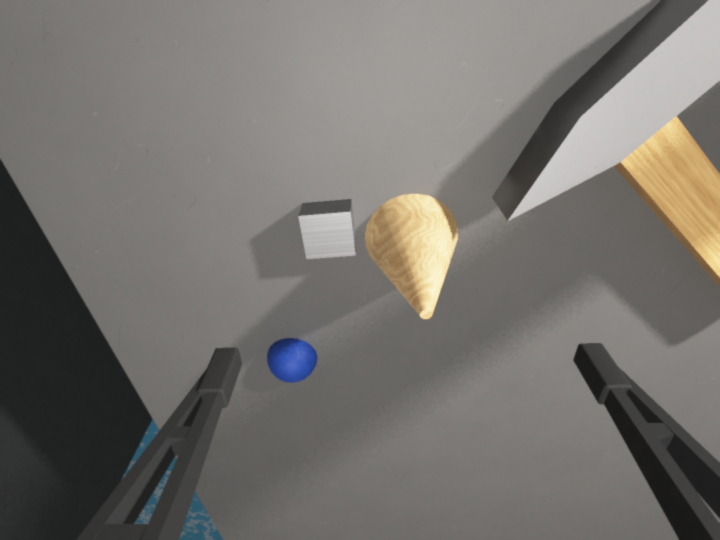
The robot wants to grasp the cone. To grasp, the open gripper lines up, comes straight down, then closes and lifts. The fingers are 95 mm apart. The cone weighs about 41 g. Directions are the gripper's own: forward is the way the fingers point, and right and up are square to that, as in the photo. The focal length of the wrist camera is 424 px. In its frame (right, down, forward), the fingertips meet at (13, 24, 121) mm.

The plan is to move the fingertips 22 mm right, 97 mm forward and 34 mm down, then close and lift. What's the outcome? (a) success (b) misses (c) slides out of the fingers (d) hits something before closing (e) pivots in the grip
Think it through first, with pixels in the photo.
Open fingertips: (339, 272) and (522, 269)
Their height above the table: 41 mm
Way in: clear.
The fingers overlap it by 34 mm from their tips.
Width at the pads: 27 mm
Once gripped, the pads press on it about 20° from head-on.
Weight: about 41 g
Center of mass: (414, 254), 2 mm horizontally from the middle of where it's gripped
The pads can hold that.
Answer: a

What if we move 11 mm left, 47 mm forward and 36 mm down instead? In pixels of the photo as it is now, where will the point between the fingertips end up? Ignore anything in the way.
(368, 338)

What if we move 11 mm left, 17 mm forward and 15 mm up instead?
(368, 278)
